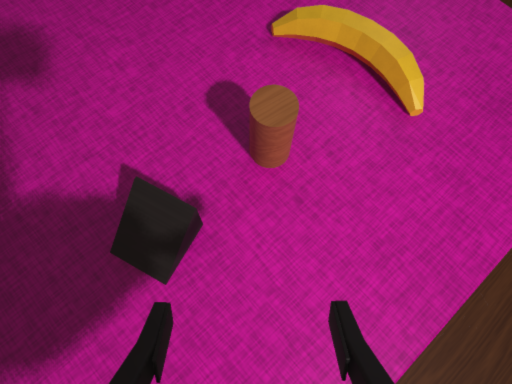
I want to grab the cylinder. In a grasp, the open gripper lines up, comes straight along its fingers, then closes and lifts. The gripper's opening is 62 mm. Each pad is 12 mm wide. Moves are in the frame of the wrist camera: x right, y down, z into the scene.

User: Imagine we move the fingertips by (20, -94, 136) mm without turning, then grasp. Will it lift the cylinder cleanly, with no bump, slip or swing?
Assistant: Yes

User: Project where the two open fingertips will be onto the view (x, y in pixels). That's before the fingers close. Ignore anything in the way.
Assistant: (238, 130) and (319, 130)

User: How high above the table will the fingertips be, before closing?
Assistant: 34 mm

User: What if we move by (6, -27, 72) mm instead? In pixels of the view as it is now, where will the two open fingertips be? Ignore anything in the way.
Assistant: (210, 227) and (315, 226)

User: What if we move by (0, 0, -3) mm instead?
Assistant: (170, 315) and (331, 313)

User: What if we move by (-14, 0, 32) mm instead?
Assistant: (157, 290) and (286, 289)

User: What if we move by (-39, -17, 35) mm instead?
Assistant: (109, 254) and (236, 253)
